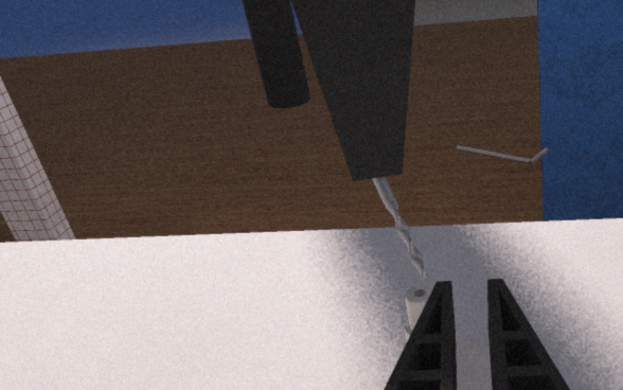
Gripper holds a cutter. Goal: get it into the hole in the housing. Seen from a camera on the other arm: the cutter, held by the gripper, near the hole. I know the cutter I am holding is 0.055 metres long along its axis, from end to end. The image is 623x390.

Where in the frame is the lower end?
(424, 276)

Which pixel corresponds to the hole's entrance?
(419, 293)

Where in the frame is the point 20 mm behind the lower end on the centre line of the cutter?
(402, 228)

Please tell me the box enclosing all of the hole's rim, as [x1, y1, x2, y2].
[413, 289, 425, 297]

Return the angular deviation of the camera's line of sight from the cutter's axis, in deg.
72

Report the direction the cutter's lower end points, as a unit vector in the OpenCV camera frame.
[0.39, 0.89, 0.25]

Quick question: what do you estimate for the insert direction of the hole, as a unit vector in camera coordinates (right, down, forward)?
[0.09, 0.87, 0.49]

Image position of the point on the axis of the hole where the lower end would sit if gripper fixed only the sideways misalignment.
(417, 277)

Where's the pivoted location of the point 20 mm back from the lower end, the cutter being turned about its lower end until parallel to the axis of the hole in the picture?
(417, 229)

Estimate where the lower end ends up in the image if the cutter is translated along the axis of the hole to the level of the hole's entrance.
(426, 291)

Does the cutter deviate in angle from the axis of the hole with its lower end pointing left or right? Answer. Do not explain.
right

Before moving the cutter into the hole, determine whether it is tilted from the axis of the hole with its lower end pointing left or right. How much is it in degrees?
16° right

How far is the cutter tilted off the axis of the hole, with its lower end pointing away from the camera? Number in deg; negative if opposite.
-15

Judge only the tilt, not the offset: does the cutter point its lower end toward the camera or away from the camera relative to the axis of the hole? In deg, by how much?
15° toward
